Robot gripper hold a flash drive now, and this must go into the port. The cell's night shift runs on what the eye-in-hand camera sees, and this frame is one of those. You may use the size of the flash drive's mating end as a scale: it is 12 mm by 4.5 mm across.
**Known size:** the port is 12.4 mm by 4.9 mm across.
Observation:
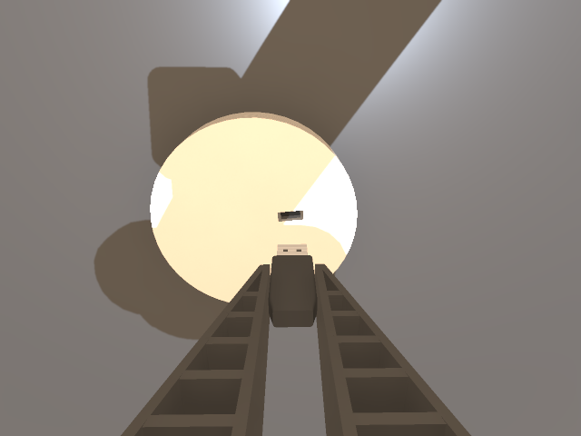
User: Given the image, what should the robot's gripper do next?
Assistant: Swing the flash drive's tail end 2° to the right, pivoting on its tip. Twist it 4° anticlockwise, as seen from its tail end. Move the flash drive 0.7 mm to the right and 1.9 mm toward the viewer. Then guide it straight in.
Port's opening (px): [290, 216]
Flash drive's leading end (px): [292, 248]
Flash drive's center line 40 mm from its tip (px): [292, 309]
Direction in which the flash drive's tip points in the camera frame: [0.00, -0.39, 0.92]
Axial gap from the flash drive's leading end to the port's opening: 28.6 mm
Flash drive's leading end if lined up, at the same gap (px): [293, 244]
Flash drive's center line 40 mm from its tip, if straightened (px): [297, 311]
